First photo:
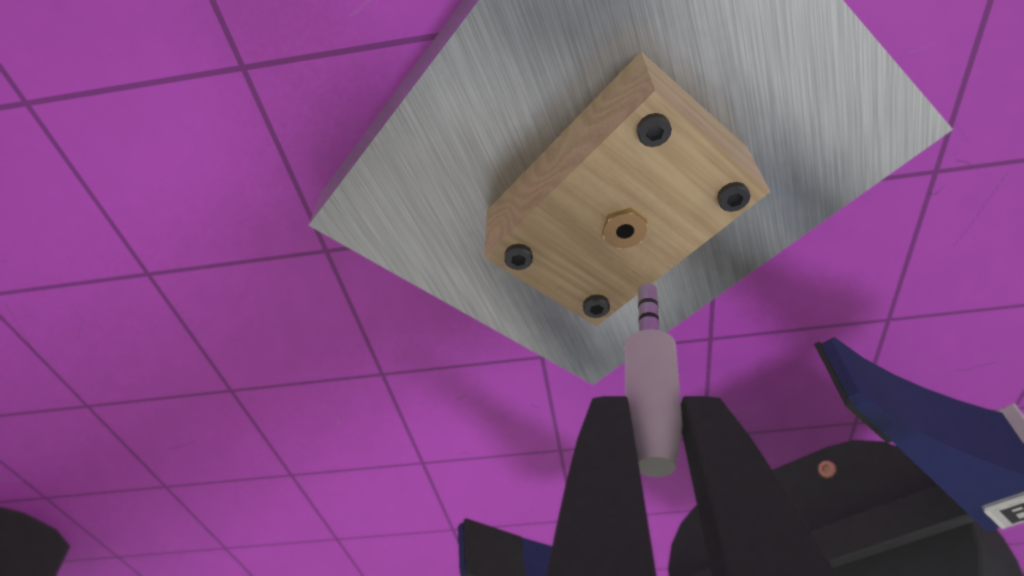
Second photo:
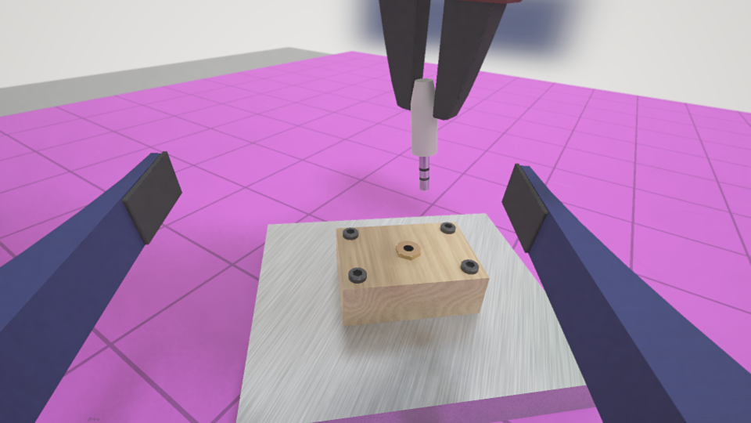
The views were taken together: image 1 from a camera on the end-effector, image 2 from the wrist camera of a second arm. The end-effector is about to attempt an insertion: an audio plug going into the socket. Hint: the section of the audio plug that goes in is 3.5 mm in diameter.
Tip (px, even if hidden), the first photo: (647, 288)
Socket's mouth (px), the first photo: (625, 231)
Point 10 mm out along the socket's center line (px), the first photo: (631, 260)
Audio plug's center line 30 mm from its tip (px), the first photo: (653, 426)
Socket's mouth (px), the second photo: (408, 248)
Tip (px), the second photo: (424, 189)
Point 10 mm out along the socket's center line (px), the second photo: (411, 226)
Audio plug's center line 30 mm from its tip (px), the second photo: (424, 103)
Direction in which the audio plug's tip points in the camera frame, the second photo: [0.07, 0.86, 0.50]
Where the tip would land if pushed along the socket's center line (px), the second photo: (417, 243)
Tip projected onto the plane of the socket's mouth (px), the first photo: (630, 212)
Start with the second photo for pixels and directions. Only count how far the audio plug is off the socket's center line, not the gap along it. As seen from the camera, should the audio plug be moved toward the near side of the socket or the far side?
near
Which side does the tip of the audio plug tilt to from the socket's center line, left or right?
Right
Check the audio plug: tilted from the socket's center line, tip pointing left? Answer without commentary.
No
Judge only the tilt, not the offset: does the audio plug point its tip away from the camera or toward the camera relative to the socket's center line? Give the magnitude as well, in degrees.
Toward, 1.3°
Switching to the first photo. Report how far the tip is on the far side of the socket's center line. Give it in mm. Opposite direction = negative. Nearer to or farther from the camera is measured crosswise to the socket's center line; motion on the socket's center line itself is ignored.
-5
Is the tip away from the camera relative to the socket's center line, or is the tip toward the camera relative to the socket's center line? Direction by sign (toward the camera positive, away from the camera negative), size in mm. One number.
5
